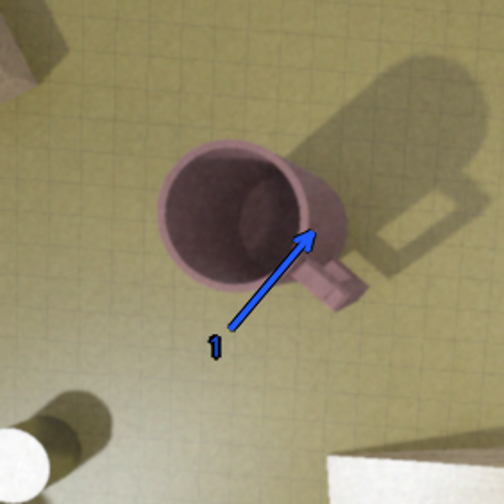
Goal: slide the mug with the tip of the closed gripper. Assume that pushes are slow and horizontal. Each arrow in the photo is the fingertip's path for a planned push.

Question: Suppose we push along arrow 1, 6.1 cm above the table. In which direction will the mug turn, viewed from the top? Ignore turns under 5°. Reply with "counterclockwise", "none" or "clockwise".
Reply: counterclockwise
